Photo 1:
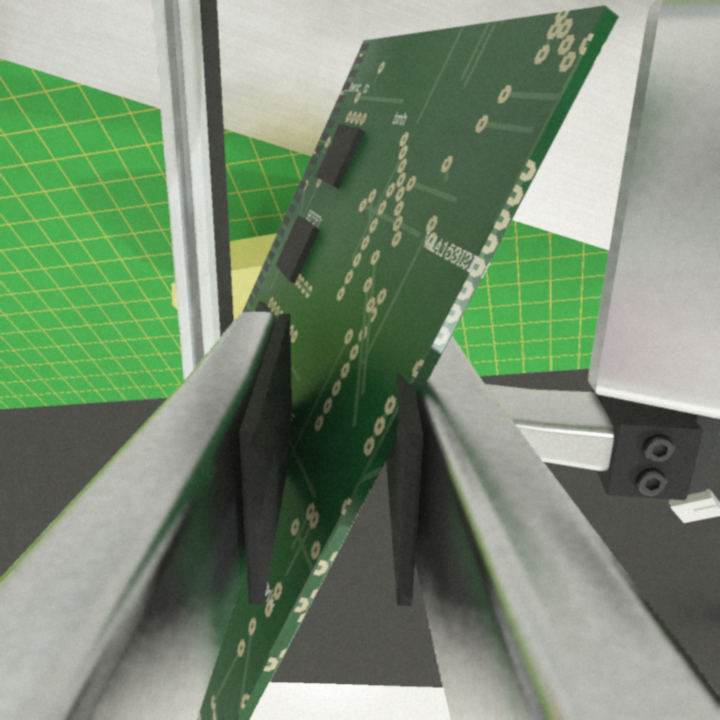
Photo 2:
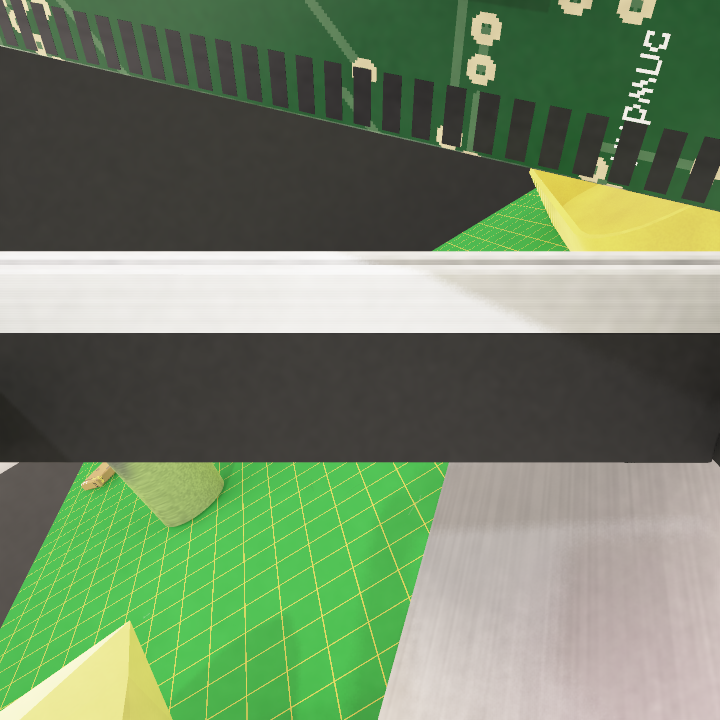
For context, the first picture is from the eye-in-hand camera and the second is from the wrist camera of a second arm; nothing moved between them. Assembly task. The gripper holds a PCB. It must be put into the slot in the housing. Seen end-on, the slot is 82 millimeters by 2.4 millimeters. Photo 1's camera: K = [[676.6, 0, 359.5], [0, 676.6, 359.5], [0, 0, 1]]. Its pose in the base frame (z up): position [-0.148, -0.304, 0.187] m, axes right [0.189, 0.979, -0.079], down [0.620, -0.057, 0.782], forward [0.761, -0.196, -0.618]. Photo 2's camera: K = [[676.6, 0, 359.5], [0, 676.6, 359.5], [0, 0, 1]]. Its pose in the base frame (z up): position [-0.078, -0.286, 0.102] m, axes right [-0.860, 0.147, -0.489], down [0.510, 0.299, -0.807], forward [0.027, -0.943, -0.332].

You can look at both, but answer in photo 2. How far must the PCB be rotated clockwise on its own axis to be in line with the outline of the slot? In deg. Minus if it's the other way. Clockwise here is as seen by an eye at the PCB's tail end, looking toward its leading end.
-26

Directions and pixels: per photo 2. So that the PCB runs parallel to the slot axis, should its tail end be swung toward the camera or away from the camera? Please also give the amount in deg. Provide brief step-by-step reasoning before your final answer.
If it were straight, the PCB would be seen about 86° from end-on
It's seen about 68° from end-on
Its tail end leans 86 - 68 = 18° toward the camera, so its leading end points away from the camera
=> away, 18°

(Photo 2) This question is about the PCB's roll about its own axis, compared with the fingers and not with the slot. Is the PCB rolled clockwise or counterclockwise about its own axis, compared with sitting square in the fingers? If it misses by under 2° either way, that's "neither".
clockwise

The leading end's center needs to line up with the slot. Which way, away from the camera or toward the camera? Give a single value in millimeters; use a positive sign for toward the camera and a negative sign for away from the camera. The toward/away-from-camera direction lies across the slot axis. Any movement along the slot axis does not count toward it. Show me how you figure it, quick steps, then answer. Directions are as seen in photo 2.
Photo 2: leading end at [151, 76], slot at [346, 260]
Photo 1: leading end at [259, 283], slot at [184, 180]
Let g be the gap along the axis, d the offset away from photo 2's camera, and s the offset to the right in photo 2
s ≈ -15.7 mm
In photo 2 it looks 13.3 mm out along the axis: 0.95 g + 0.32 d + 0.04 s = 13.3
In photo 1 it looks -1.5 mm out along the axis: 0.27 g + 0.9 d - 0.35 s = -1.5
Solving: g = 19.2 mm, d = -13.5 mm
=> -13.5

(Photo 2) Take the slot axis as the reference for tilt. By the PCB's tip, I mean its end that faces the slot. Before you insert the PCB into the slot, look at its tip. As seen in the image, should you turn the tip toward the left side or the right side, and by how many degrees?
The left side, 2 degrees

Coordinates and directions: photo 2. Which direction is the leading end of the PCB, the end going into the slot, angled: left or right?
right

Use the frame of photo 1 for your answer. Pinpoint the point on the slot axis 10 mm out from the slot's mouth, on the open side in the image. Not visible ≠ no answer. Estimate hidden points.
[170, 188]

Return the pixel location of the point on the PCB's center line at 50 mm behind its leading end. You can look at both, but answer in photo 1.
[352, 419]

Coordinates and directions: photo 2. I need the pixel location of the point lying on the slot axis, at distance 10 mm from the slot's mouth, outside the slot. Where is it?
[345, 163]

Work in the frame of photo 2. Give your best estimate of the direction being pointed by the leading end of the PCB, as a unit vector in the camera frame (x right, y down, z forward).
[0.00, 0.70, 0.71]

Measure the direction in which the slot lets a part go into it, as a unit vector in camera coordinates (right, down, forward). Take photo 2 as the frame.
[0.00, 0.89, 0.46]

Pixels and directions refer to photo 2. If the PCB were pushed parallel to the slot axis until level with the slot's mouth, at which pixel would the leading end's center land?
[183, 319]

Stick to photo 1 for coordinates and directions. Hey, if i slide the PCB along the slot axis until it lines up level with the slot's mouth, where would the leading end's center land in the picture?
[272, 255]

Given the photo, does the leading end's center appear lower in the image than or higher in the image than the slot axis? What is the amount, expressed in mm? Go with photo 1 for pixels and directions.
lower, 14.1 mm

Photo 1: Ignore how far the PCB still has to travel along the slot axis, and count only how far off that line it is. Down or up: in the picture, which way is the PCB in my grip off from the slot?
down
